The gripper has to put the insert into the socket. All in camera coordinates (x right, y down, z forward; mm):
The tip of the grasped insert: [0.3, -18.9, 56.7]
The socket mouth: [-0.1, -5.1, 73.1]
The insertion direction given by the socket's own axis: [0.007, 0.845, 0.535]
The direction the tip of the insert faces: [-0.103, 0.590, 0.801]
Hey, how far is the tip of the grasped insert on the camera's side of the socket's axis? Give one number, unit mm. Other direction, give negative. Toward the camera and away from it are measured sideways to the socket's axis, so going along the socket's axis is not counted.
+6.4
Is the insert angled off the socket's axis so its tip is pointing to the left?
Yes
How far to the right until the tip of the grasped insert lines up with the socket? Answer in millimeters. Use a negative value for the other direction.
-0.5
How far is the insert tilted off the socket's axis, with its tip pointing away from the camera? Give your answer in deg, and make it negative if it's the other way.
+21.3
